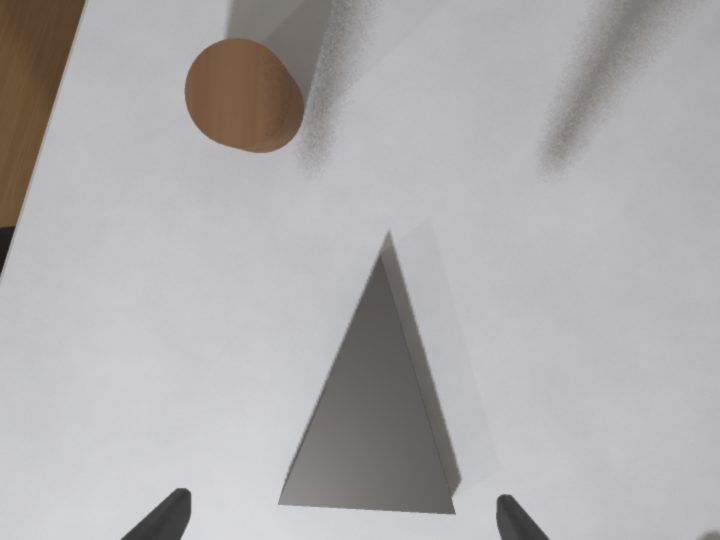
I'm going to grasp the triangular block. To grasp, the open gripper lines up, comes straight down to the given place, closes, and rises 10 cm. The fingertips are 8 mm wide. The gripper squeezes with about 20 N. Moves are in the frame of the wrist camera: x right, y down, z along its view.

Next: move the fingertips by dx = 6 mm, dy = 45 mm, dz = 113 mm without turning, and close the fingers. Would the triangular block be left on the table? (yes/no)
yes

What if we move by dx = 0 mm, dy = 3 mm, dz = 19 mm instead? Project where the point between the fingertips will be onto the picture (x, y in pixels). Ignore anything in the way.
[345, 491]

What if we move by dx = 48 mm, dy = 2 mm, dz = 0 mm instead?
[544, 514]
